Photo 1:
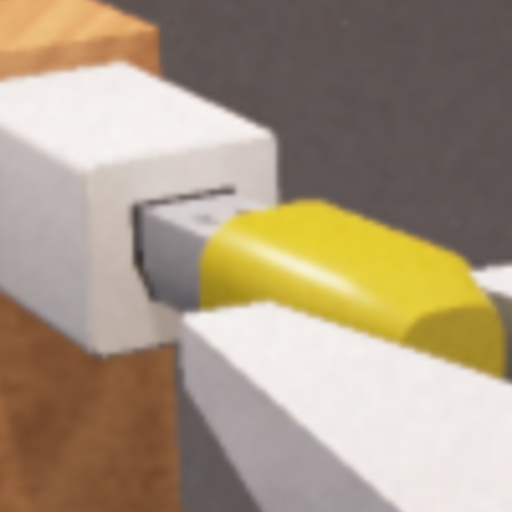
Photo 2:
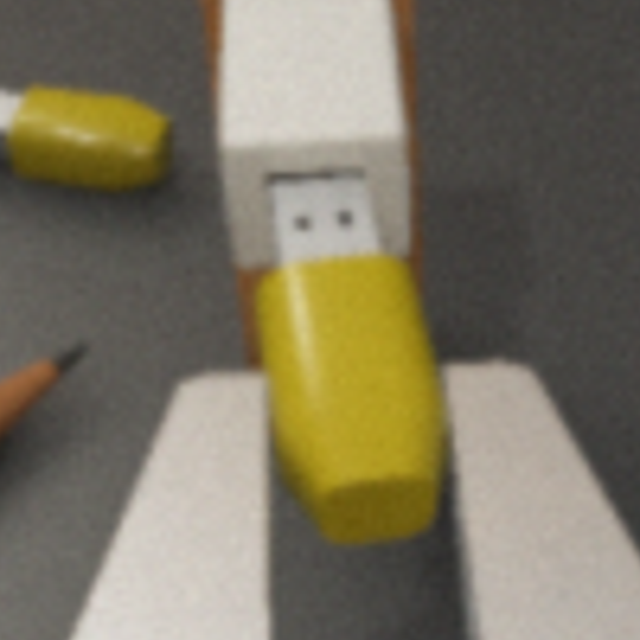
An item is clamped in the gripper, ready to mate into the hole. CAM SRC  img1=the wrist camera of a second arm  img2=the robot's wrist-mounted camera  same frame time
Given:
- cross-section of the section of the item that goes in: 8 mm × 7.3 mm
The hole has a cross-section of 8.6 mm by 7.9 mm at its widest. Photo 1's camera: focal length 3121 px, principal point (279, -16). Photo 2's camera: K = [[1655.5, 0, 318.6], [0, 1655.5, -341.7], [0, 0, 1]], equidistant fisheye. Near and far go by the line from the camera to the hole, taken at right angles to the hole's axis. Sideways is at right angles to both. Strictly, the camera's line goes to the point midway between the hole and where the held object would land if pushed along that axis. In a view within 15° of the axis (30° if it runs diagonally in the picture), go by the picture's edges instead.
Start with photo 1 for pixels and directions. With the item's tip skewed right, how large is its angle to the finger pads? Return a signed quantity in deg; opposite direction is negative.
-6

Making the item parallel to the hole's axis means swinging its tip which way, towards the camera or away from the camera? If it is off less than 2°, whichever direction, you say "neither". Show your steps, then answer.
If it were straight, the item would be seen about 29° from end-on
It's seen about 34° from end-on
Its tail end leans 34 - 29 = 5° away from the camera, so its tip points towards the camera
=> Away

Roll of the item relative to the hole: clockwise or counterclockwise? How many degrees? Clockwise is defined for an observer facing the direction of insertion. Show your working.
Across its tip, its midline runs from (186, 200) to (187, 294)
Matched to the hole, that would run from (184, 200) to (189, 294)
So it's rolled about 2° clockwise
=> 2° clockwise

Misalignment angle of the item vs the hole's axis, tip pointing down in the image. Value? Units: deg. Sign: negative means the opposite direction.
+3
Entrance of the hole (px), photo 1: (185, 245)
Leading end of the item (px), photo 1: (187, 247)
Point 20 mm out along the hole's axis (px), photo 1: (307, 315)
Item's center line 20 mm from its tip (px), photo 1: (333, 312)
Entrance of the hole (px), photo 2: (317, 204)
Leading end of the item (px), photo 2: (316, 208)
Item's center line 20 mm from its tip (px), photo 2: (349, 373)
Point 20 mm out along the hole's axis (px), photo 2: (325, 371)
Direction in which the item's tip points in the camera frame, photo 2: [-0.13, -0.38, 0.91]
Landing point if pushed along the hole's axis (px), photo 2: (316, 204)
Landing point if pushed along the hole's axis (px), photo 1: (184, 245)
